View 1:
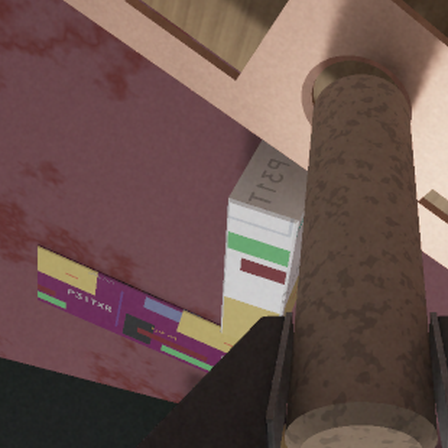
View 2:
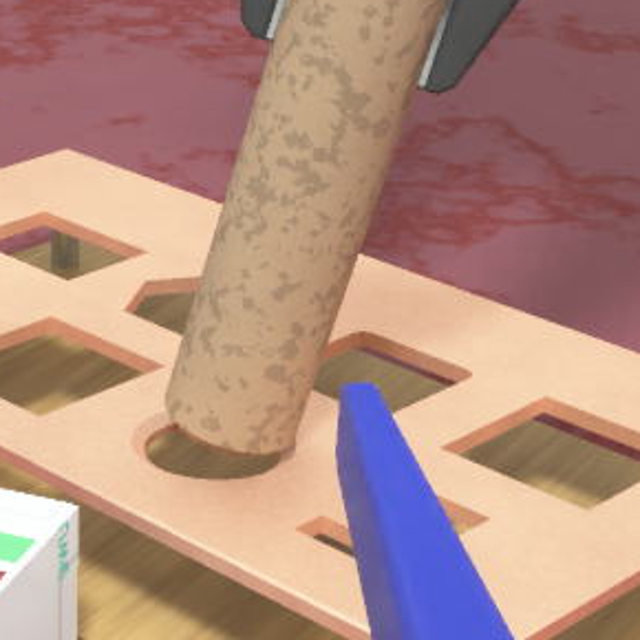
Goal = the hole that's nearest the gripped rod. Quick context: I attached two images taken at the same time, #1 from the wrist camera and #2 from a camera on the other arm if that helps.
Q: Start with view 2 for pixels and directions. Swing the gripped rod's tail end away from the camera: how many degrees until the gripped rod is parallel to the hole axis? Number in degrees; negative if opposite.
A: 2
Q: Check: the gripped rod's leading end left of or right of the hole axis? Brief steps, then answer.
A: Leading end at (226, 427), hole at (213, 441)
Gap along the axis ≈ 1.8 mm
Pushed straight in, it lands at (225, 440)
Its miss has a component of 12.3 px right
Scale that way ≈ 8.13 px/mm
Offset = 12.3 / 8.13 = 1.5 mm
=> Right
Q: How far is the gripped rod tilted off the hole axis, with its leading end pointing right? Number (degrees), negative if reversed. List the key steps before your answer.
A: Leading end at (226, 427)
50 mm back along its center line: (349, 47)
If it were straight, that would be at (242, 26)
The difference has a component of 107.4 px right
At about 9.01 px/mm, that's 107.4 / 9.01 = 11.9 mm
Its tail end leans asin(11.9 / 50) = 14° that way, so its leading end points left
=> -14
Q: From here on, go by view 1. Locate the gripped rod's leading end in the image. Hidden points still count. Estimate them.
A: (361, 111)
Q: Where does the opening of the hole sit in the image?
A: (355, 107)
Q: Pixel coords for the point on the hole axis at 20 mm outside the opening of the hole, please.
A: (324, 178)
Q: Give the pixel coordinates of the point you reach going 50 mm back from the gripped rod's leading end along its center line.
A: (361, 351)
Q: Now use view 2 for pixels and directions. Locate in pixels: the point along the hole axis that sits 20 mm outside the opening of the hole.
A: (219, 291)
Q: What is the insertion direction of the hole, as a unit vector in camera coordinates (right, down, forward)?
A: [0.00, 0.88, 0.47]
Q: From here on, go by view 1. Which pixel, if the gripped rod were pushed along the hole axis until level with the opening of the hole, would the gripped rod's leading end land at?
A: (363, 105)
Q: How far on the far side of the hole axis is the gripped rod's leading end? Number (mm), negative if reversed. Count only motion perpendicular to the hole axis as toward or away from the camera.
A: -1.1
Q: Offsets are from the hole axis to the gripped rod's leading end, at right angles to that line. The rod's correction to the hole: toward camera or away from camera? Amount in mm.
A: Away from camera, 1.1 mm.
